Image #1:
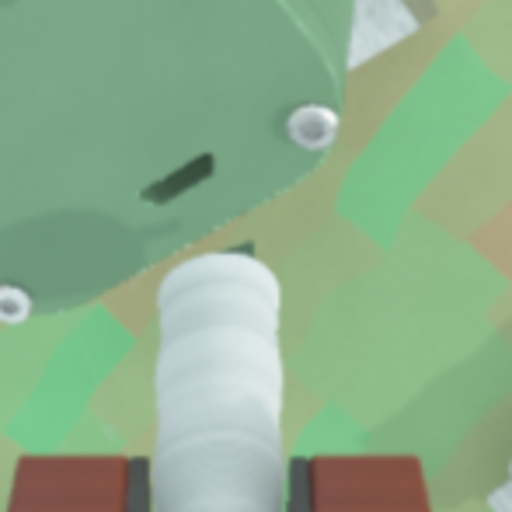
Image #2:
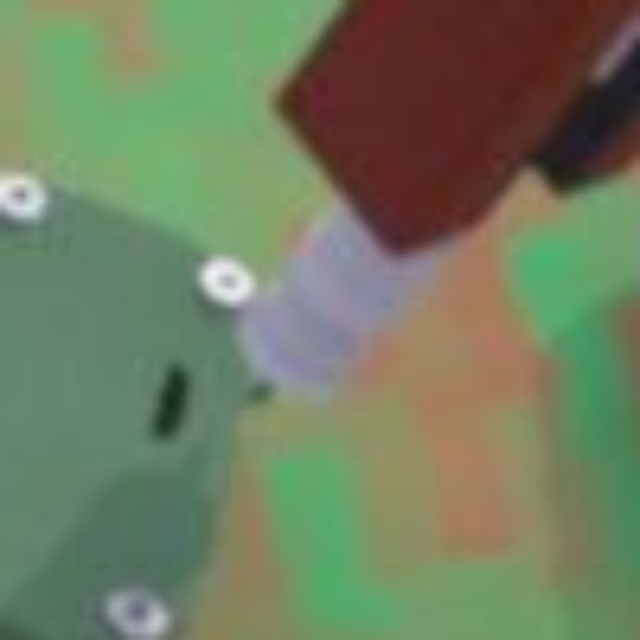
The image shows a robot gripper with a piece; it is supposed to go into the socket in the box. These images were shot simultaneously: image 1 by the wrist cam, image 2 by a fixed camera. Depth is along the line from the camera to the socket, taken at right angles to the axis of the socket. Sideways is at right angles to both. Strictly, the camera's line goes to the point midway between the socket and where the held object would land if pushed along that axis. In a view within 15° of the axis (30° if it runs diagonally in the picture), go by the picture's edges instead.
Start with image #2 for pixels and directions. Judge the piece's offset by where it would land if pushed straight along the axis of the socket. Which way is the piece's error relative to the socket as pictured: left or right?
Right
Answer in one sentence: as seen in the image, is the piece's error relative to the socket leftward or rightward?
Its error is rightward.
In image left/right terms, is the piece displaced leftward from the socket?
No
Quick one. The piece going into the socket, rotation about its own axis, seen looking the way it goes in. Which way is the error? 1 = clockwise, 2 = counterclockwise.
1
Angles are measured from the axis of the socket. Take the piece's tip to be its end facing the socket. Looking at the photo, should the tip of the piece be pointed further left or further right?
It should be pointed further right.
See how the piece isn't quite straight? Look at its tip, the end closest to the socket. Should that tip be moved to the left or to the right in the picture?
Right
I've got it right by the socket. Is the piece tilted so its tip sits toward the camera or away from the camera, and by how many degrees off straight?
Tip toward the camera, 4°
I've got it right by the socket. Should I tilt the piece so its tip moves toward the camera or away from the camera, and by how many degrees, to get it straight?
Tip away from the camera, 4°
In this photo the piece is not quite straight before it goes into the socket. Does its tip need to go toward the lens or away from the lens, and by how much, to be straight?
Away from the lens, 4°
